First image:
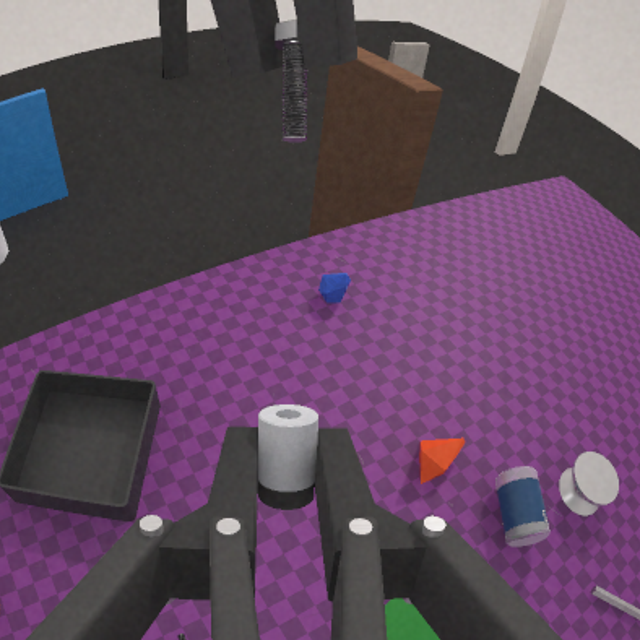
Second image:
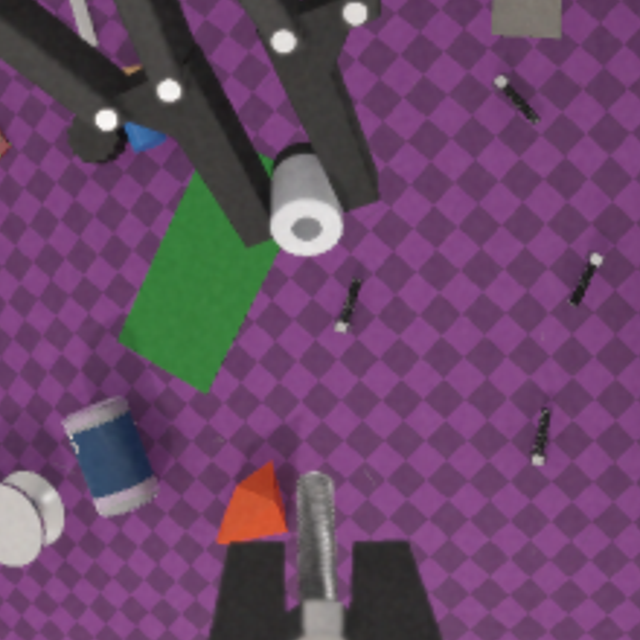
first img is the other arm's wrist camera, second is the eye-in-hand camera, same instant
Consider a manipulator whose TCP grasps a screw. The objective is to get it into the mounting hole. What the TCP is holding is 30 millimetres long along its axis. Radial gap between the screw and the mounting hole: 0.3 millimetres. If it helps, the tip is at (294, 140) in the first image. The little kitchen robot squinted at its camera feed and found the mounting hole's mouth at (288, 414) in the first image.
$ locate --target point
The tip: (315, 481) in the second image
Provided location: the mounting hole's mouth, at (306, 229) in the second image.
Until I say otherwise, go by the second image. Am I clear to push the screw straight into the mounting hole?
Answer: Yes. It's lined up and straight, so slide it straight in.
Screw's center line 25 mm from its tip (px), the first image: (295, 44)
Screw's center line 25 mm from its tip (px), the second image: (318, 618)
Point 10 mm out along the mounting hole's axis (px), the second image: (307, 258)
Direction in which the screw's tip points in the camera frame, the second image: [-0.01, -0.81, 0.59]
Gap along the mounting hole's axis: 67.5 mm
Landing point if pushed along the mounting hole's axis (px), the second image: (306, 229)
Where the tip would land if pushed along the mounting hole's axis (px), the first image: (288, 414)
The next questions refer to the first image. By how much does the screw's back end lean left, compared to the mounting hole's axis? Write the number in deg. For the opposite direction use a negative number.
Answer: 0
